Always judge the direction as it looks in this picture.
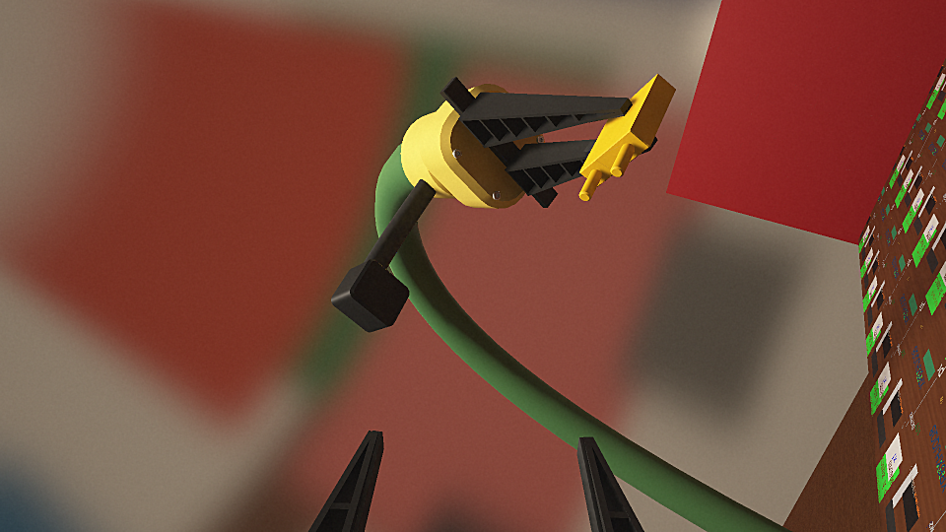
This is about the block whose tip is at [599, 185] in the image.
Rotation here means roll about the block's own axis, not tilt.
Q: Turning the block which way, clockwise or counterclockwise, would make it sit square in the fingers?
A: Clockwise
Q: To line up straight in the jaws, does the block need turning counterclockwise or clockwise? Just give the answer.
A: Clockwise
